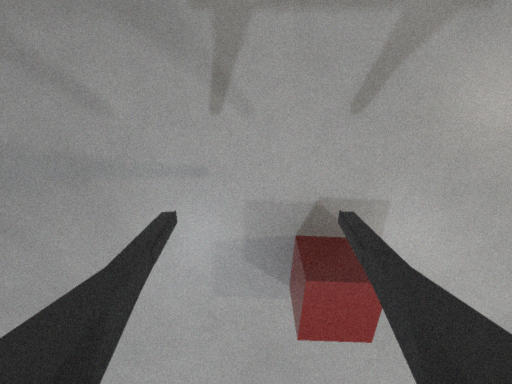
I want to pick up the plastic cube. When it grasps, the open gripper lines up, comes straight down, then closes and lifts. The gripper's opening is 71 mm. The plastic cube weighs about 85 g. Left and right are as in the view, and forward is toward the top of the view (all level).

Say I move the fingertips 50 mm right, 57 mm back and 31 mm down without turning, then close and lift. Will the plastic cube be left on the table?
No.

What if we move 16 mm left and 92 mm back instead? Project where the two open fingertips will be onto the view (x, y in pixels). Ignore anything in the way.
(167, 357) and (291, 358)
